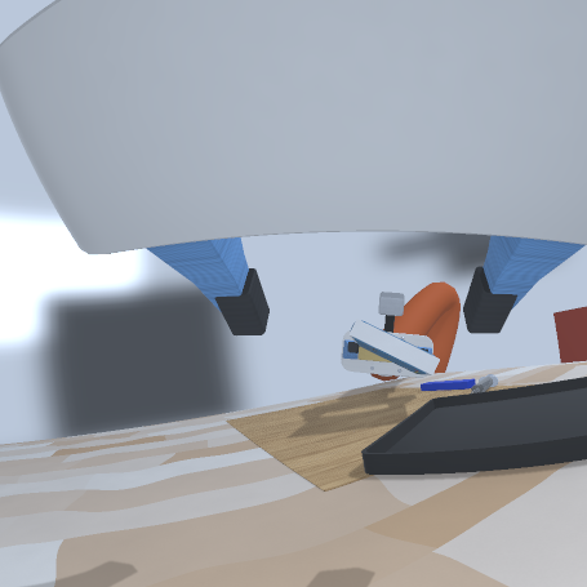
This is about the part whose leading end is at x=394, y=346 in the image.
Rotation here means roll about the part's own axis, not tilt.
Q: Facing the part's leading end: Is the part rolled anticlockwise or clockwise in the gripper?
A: clockwise
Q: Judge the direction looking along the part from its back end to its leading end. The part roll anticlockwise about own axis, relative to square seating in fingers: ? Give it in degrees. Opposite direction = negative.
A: +20.7
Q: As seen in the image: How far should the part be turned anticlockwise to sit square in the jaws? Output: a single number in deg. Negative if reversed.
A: +20.7
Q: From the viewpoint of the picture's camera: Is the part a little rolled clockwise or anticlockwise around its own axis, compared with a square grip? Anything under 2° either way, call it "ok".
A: clockwise
